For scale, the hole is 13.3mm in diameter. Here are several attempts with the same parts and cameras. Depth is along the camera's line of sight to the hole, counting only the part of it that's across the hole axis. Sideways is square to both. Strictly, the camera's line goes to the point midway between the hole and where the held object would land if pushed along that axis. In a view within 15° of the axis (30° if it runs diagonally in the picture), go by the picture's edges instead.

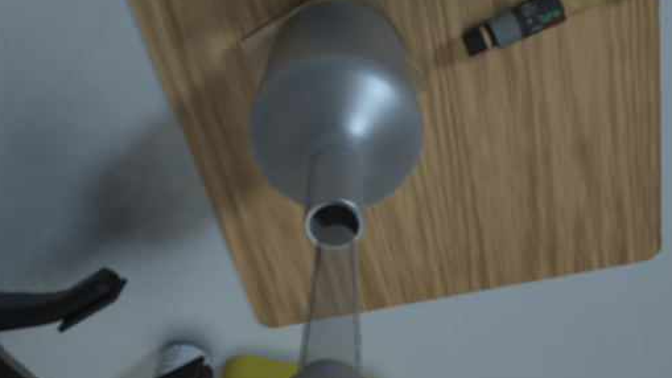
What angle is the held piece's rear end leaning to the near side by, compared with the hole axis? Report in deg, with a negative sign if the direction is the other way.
2
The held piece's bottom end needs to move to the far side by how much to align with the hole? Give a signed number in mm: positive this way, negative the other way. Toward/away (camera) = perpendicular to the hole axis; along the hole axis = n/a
1.9
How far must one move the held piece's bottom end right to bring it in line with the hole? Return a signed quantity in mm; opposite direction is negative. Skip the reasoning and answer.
-0.6
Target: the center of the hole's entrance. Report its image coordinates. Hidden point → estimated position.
(334, 225)
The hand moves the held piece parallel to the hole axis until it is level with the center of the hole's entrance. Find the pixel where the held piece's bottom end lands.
(336, 219)

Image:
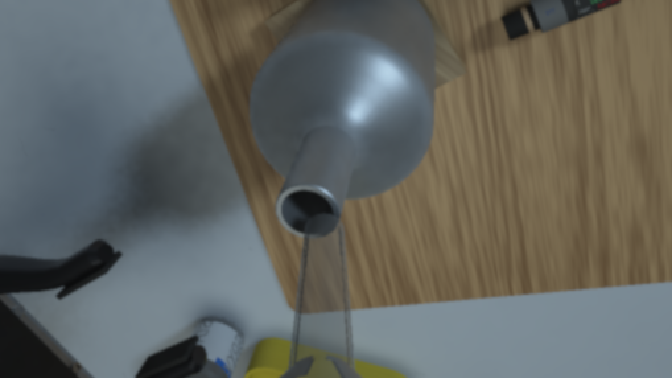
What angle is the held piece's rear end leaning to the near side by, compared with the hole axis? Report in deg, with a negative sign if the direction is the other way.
3
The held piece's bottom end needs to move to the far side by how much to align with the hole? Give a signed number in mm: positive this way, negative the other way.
-2.4
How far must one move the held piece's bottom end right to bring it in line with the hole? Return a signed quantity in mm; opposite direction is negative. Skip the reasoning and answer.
-5.3
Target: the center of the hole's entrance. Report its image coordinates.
(307, 212)
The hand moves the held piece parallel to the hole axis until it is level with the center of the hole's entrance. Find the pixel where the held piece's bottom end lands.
(325, 226)

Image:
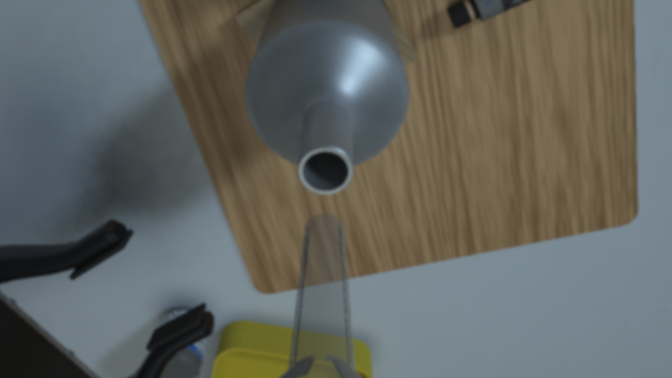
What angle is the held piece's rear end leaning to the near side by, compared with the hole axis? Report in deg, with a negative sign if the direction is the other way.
0
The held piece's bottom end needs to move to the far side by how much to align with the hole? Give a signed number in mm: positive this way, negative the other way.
0.0
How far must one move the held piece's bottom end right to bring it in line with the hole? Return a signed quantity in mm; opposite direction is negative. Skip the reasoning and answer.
0.0
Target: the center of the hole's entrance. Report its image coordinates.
(325, 171)
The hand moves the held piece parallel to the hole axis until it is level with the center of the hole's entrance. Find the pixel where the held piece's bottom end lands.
(325, 171)

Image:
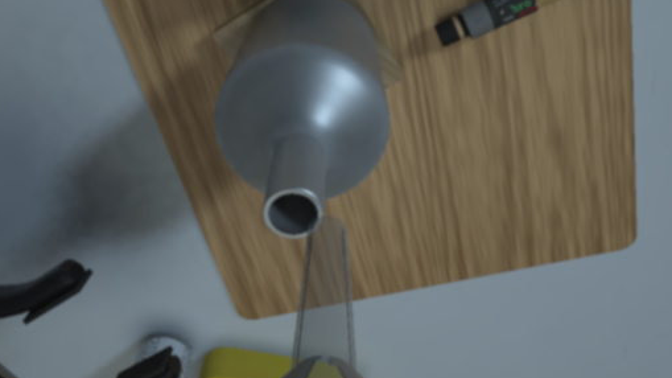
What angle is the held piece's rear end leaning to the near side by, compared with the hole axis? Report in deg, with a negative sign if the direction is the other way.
0
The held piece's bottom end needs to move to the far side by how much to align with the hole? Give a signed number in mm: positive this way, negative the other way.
2.8
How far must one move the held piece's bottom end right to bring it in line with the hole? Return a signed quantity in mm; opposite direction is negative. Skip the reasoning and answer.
-9.0
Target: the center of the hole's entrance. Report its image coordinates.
(293, 214)
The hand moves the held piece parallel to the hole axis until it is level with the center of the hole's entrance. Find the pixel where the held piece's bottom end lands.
(327, 207)

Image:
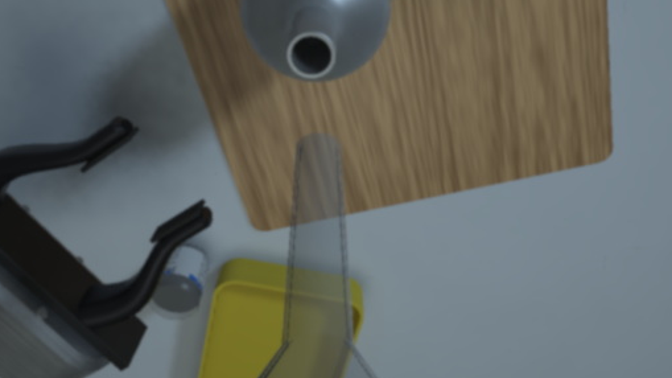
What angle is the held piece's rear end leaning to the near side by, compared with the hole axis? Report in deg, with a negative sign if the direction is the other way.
-22
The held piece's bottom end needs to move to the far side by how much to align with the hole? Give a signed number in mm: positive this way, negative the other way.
2.7
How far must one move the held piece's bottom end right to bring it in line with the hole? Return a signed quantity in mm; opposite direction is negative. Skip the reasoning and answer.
-3.6
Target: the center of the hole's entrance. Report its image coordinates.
(311, 55)
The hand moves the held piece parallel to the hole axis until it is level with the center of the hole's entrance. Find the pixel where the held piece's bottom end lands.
(322, 48)

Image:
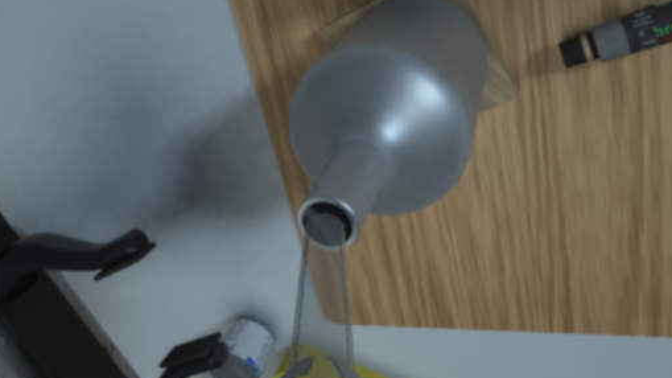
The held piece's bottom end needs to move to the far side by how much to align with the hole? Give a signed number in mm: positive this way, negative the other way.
-0.5
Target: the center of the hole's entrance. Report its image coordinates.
(326, 224)
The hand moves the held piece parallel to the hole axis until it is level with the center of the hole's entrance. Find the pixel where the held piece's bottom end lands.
(326, 226)

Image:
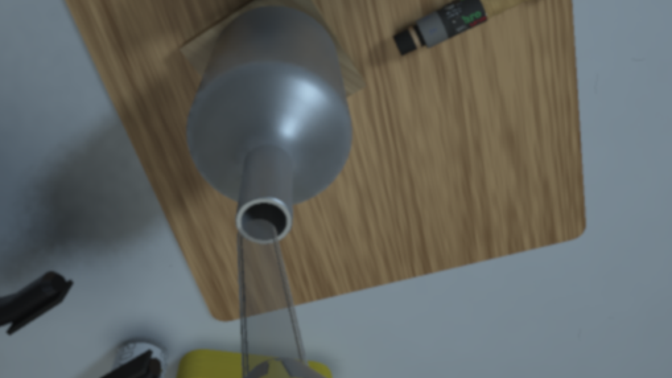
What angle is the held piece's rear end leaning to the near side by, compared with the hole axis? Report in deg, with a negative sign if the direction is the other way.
1
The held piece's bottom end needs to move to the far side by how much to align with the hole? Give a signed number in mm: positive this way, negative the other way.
11.4
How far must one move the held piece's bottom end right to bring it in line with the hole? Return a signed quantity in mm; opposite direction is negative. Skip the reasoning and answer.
1.6
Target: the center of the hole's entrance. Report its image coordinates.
(264, 221)
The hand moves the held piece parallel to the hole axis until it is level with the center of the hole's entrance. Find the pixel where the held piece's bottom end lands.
(261, 187)

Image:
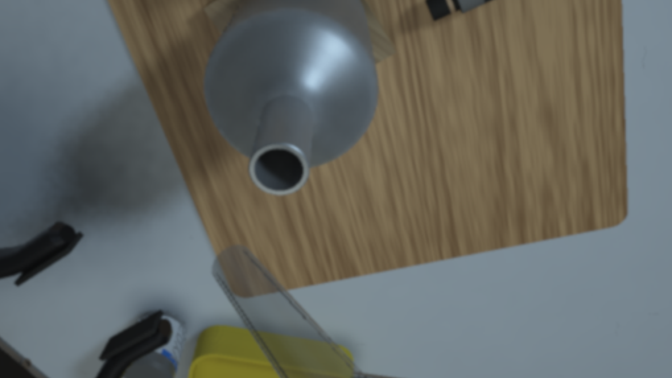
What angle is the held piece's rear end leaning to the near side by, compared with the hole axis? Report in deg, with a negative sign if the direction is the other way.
9
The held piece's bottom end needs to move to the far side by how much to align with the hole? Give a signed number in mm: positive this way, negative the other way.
-8.9
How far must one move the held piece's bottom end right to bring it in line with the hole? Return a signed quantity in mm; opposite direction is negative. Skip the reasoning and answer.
6.8
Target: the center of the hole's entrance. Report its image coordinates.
(278, 170)
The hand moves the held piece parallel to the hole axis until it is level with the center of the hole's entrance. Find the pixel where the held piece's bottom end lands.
(248, 192)
